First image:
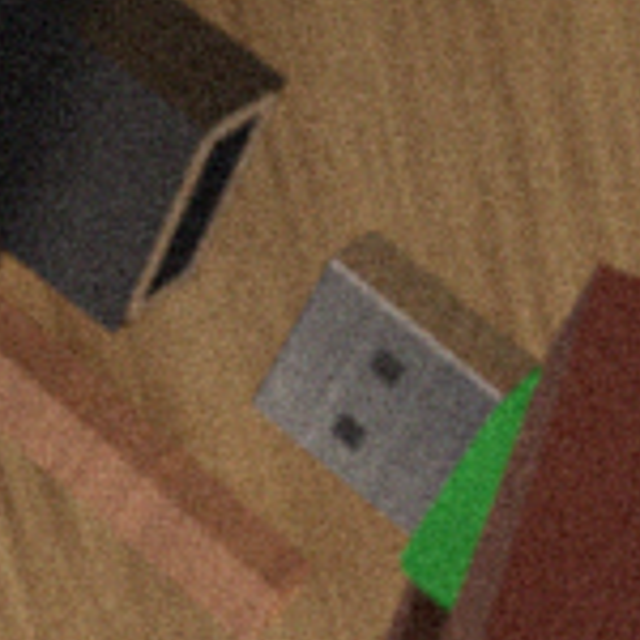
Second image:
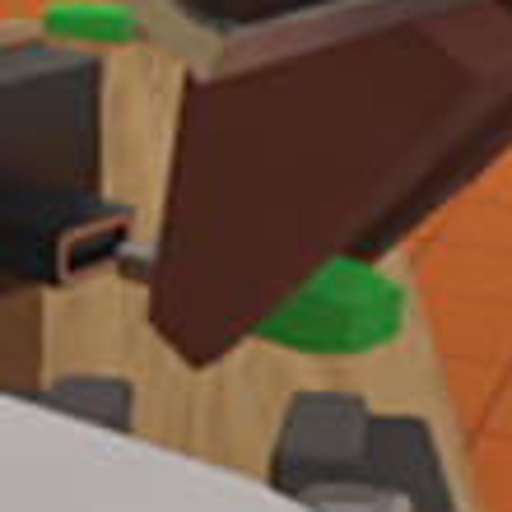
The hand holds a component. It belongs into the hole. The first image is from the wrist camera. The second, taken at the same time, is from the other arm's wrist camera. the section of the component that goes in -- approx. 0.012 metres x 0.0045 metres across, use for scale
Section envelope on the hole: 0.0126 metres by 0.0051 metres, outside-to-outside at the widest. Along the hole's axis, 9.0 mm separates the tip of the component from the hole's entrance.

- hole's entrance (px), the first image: (199, 208)
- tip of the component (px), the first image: (309, 316)
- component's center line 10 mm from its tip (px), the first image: (450, 431)
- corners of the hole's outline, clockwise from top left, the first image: (211, 141), (263, 108), (189, 269), (138, 305)
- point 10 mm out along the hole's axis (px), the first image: (340, 315)
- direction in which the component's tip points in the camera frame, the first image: [-0.77, -0.62, 0.13]
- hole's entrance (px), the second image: (97, 248)
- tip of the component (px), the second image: (146, 252)
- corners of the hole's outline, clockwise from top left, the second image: (66, 241), (128, 220), (127, 254), (65, 277)
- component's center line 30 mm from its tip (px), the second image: (321, 304)
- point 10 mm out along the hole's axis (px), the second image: (152, 265)
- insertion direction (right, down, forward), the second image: [-0.82, -0.18, 0.54]
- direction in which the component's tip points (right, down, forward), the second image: [-0.80, -0.18, 0.57]
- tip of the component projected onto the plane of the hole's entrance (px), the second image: (97, 237)
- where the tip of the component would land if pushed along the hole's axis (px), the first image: (183, 219)

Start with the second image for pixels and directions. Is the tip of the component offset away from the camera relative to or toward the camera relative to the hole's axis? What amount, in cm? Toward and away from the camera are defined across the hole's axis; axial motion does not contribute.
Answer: toward, 0.1 cm

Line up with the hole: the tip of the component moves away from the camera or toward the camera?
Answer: away

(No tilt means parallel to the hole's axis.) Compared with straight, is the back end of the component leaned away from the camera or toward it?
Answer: Toward the camera

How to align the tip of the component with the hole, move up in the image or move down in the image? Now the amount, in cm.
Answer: down, 0.1 cm

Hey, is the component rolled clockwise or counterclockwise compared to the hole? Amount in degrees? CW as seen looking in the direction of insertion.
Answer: counterclockwise, 1 degree

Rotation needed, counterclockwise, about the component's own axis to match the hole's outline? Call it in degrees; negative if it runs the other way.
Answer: -1
